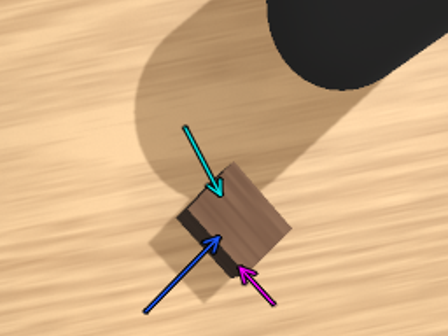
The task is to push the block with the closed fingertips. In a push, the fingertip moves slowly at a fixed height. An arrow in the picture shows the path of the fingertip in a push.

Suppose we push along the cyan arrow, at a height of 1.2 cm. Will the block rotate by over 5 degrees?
No.
